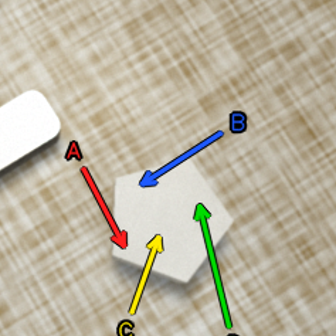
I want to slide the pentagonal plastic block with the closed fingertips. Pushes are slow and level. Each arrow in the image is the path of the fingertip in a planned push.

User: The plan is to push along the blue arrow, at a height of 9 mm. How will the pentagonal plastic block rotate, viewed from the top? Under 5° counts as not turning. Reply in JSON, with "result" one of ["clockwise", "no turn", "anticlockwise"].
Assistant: {"result": "anticlockwise"}

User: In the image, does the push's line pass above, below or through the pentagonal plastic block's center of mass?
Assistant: Above it

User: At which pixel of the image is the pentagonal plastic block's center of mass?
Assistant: [164, 221]
